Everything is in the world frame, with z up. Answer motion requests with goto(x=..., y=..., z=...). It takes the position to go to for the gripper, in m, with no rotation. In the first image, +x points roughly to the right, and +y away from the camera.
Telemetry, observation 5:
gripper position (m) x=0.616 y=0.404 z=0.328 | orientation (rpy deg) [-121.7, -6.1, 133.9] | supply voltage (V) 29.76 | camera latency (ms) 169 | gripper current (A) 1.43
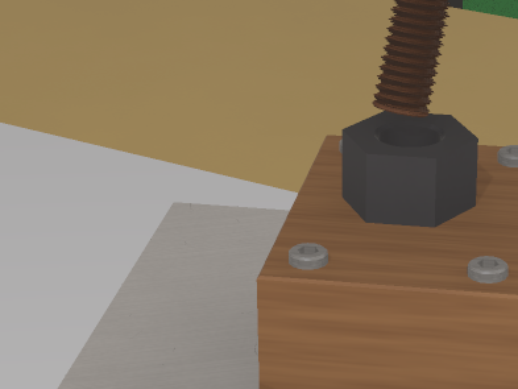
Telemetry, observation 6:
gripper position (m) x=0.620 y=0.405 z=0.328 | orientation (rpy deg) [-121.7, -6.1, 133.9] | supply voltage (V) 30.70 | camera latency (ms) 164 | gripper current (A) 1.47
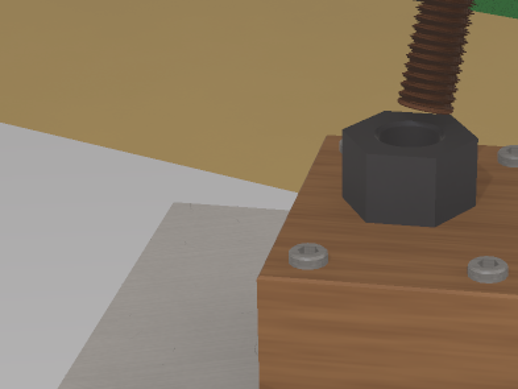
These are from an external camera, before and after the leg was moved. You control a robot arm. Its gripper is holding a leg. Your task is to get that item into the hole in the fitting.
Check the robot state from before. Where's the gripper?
x=0.620 y=0.405 z=0.328
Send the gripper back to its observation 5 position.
goto(x=0.616, y=0.404, z=0.328)
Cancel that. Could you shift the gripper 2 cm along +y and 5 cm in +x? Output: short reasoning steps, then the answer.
Now at x=0.620 y=0.405 z=0.328
Move by x=0.050 y=0.020 z=0.000
x: 0.620 + 0.050 = 0.670
y: 0.405 + 0.020 = 0.425
z: 0.328 + 0.000 = 0.328
Answer: goto(x=0.670, y=0.425, z=0.328)
